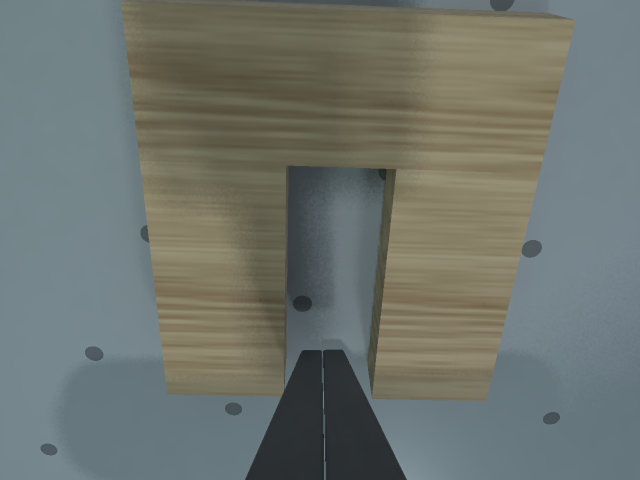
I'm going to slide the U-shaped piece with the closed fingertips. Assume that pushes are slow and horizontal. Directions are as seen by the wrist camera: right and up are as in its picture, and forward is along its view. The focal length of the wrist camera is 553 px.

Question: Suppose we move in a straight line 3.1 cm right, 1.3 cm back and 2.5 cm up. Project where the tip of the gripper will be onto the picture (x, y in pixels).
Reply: (460, 260)

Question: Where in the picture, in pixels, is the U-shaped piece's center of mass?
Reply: (337, 211)

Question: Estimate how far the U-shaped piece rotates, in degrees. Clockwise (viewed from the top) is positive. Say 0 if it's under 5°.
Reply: -27
